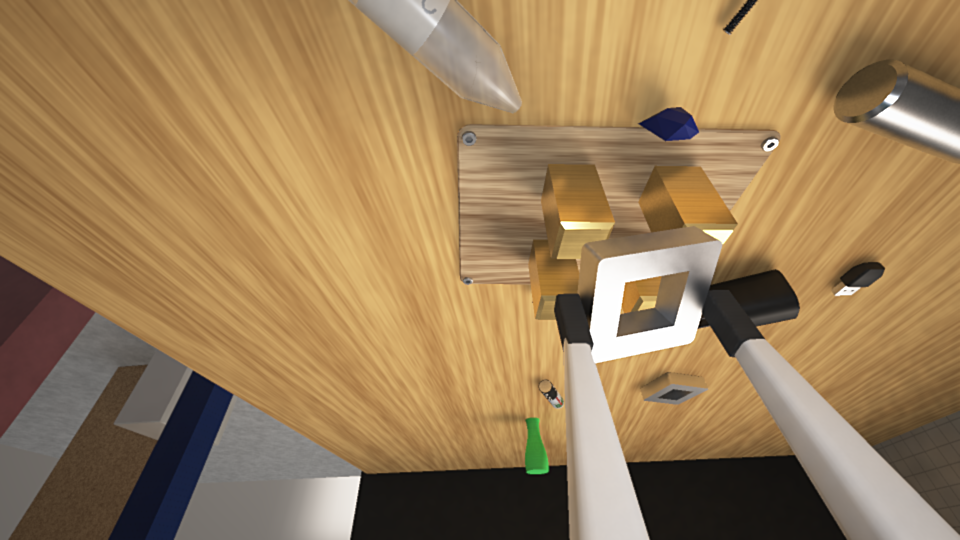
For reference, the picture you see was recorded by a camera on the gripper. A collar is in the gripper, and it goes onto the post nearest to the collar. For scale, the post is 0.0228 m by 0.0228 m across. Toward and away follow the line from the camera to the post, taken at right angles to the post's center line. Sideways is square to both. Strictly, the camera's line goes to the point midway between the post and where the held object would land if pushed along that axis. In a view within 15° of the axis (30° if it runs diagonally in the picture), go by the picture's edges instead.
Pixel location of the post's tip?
(582, 244)
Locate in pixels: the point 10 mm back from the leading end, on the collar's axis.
(646, 301)
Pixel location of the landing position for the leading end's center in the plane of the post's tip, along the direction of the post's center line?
(616, 242)
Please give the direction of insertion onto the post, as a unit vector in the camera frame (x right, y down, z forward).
[-0.01, -0.77, 0.64]
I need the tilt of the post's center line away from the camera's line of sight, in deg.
48.8°
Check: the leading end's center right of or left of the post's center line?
Right
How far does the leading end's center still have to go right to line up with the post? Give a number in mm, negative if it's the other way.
-13.8
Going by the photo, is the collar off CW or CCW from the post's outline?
It's off 2.4° CCW.
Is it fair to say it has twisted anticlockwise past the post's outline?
Yes
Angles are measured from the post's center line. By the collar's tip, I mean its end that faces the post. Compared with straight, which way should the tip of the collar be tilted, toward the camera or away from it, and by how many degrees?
Toward the camera, 14.1°
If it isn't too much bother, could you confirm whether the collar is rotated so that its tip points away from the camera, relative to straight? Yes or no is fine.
Yes
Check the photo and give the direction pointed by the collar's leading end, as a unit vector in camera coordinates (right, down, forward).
[-0.21, -0.49, 0.85]
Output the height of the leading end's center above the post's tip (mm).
23.9 mm
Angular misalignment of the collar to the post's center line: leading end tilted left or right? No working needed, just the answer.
Left
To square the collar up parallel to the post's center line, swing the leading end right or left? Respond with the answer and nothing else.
Right
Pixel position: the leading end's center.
(631, 287)
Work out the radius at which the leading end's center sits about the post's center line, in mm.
14.8 mm
